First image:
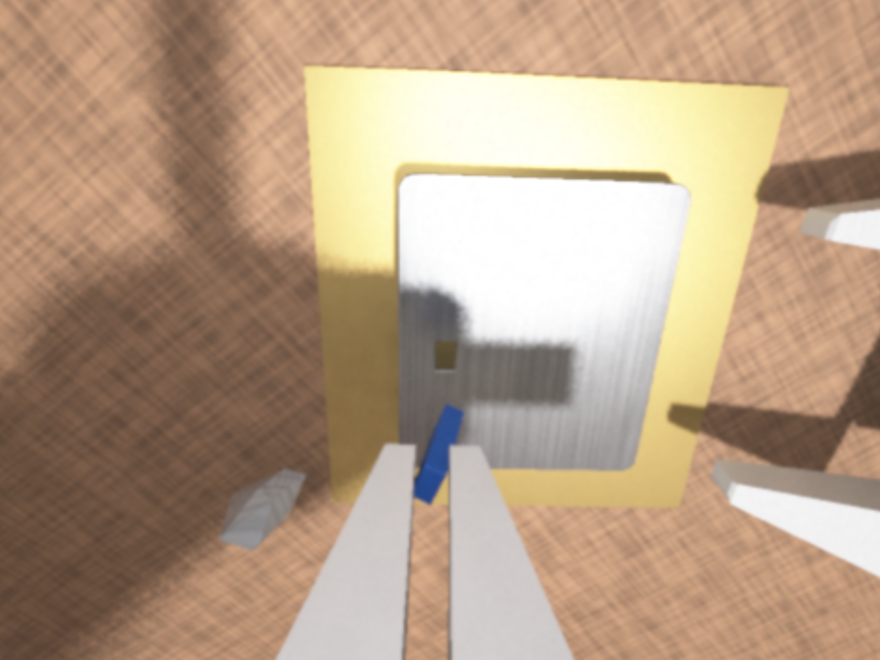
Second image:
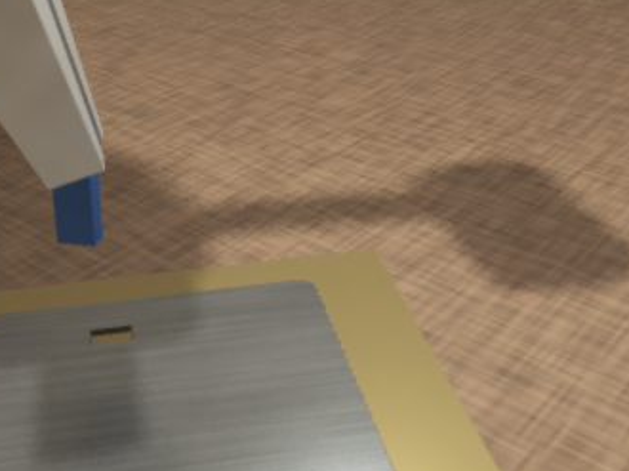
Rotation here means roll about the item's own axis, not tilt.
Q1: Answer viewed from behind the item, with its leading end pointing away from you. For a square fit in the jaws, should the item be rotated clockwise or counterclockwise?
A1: Counterclockwise

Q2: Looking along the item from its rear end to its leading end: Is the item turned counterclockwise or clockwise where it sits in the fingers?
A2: Clockwise
